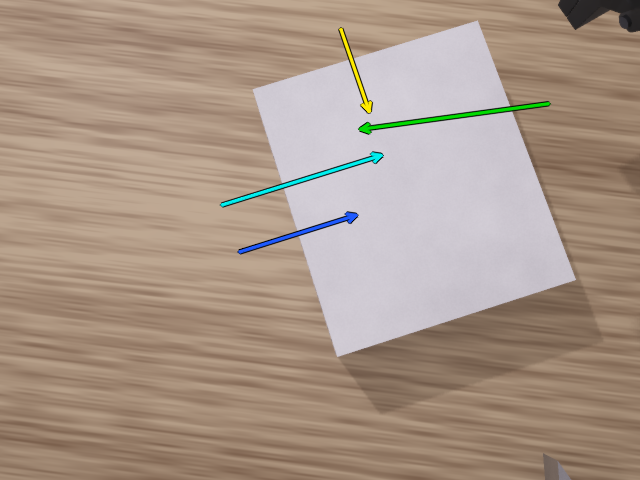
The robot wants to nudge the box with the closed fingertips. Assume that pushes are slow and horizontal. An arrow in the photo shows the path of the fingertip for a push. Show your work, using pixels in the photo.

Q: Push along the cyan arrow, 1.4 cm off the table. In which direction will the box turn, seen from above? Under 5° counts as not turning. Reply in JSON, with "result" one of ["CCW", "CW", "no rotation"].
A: Center of mass: (404, 193)
Path: (222, 204) to (381, 155)
Looking along the push, its line passes 2.4 cm left of the center of mass.
Pushing on the left turns it clockwise.
Answer: {"result": "CW"}
